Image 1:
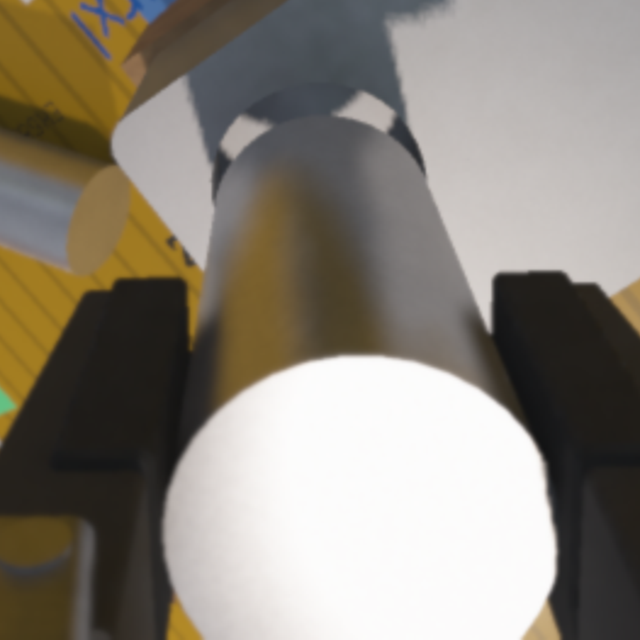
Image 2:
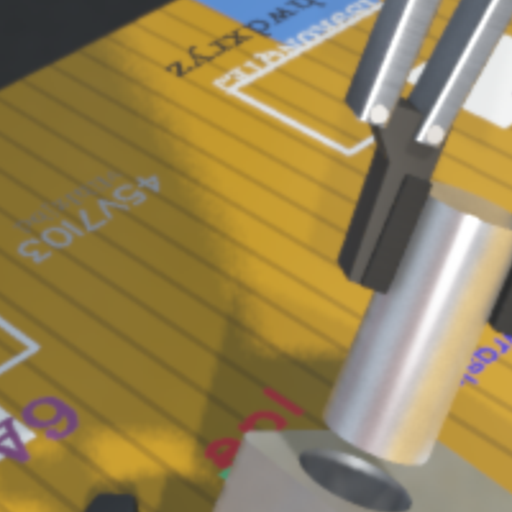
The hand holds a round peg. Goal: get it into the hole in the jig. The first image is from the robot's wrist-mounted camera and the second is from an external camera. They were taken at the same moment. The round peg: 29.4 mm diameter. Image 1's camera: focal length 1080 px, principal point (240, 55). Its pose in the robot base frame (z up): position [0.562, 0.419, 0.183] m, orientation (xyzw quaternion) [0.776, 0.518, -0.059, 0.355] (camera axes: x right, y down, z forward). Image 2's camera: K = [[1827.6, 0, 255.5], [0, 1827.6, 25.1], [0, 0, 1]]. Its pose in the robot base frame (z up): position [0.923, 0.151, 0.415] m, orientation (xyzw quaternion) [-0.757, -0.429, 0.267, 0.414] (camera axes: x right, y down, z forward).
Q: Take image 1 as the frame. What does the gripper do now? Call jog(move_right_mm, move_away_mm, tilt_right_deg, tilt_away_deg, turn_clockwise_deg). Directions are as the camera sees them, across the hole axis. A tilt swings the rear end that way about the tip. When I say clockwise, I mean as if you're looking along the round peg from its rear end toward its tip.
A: jog(-0.3, 0.0, -1, 0, 0)
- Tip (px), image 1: (323, 221)
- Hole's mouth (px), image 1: (318, 187)
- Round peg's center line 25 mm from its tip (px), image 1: (332, 302)
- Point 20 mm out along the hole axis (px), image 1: (323, 240)
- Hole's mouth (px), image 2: (355, 480)
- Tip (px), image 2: (375, 435)
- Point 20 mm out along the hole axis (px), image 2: (384, 411)
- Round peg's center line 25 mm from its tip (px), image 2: (412, 348)
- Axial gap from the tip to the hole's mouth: 13.2 mm
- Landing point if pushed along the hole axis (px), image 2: (356, 480)
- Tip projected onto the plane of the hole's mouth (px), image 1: (320, 187)
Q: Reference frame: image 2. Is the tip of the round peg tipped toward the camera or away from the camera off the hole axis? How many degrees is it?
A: 0.6 degrees toward
